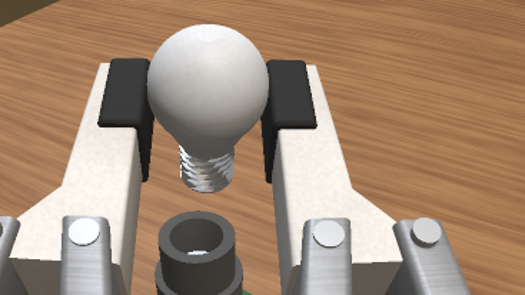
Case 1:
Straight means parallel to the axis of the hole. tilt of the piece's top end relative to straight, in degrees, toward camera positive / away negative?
+14.2°
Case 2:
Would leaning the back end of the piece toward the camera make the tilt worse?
Yes
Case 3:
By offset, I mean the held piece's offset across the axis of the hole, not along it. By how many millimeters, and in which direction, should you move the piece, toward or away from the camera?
3 mm away from the camera
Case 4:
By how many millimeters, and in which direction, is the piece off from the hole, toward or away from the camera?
3 mm toward the camera
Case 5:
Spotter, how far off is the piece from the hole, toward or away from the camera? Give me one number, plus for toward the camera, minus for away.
+3 mm
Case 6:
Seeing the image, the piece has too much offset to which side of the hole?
The right
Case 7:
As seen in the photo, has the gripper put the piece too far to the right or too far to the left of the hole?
It has put it too far to the right.
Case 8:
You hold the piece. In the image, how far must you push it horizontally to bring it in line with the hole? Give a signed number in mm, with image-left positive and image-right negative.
+3 mm
